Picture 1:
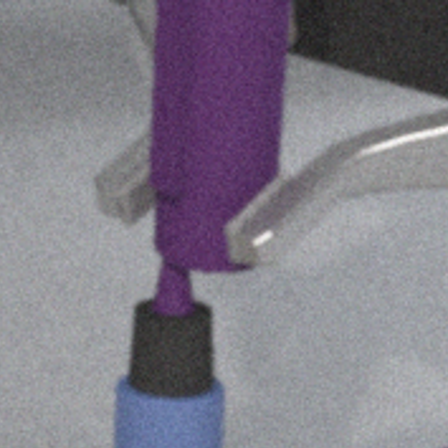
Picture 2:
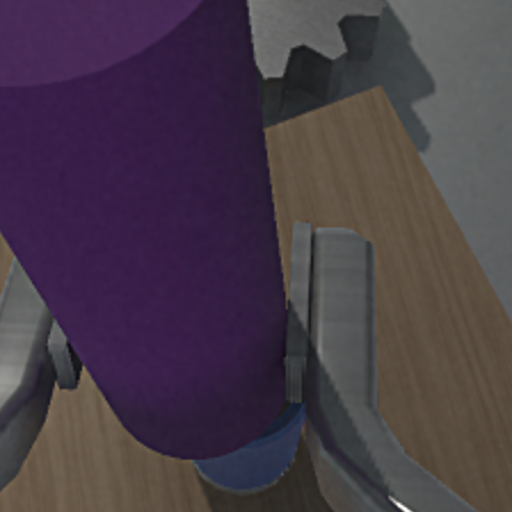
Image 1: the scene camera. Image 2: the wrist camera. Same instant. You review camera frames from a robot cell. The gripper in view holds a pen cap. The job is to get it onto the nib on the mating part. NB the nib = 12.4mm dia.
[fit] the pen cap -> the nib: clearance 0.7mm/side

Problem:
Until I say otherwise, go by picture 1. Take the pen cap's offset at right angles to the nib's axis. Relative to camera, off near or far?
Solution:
Far
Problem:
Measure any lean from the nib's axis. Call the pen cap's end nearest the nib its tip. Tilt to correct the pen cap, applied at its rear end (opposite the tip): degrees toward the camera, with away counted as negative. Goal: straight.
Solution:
-8°
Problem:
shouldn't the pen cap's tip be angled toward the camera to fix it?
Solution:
yes
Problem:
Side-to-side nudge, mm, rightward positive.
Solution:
-5.3 mm
